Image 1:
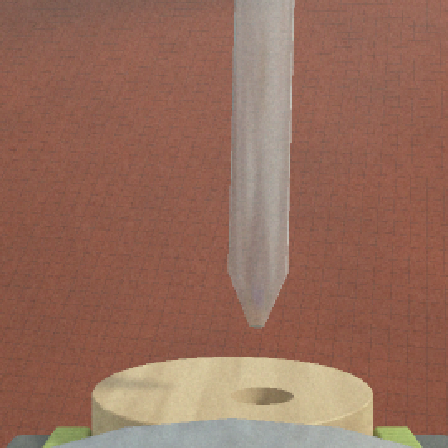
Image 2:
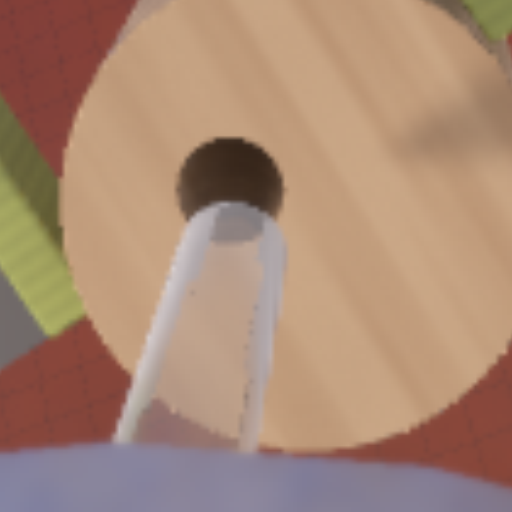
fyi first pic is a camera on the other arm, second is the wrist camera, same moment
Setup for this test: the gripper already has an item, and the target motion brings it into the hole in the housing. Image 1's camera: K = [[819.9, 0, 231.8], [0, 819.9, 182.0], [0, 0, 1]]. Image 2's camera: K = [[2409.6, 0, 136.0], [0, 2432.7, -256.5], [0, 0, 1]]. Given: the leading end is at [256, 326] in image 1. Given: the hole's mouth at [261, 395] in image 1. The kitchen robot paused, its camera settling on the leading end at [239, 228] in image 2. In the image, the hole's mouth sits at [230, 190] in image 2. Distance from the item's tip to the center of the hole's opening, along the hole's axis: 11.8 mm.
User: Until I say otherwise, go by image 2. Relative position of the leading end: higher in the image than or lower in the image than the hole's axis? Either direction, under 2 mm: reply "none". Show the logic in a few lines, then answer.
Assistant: Leading end at [239, 228], hole at [230, 190]
Gap along the axis ≈ 11.8 mm
Pushed straight in, it lands at [245, 198]
Its miss has a component of 7.6 px toward the bottom of the picture
Scale that way ≈ 9.7 px/mm
Offset = 7.6 / 9.7 = 0.8 mm
Answer: none
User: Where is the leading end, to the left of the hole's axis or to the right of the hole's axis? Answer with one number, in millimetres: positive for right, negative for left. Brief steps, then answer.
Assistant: Leading end at [239, 228], hole at [230, 190]
Gap along the axis ≈ 11.8 mm
Pushed straight in, it lands at [245, 198]
Its miss has a component of 15.5 px right
Scale that way ≈ 9.73 px/mm
Offset = 15.5 / 9.73 = 1.6 mm
Answer: 1.6
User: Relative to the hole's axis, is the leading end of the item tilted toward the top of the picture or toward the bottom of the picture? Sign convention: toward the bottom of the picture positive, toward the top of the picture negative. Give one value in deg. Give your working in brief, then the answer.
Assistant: Leading end at [239, 228]
50 mm back along its center line: [195, 408]
If it were straight, that would be at [206, 398]
The difference has a component of 10.8 px toward the bottom of the picture
At about 12.82 px/mm, that's 10.8 / 12.82 = 0.8 mm
Its rear end leans asin(0.8 / 50) = 1° that way, so its leading end points toward the top of the picture
Answer: -1
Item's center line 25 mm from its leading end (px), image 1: [259, 183]
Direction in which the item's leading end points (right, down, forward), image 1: [-0.02, 1.00, 0.01]
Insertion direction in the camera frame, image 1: [0.00, 1.00, 0.01]
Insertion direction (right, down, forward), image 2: [0.09, -0.06, 0.99]
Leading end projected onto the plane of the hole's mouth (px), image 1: [256, 393]
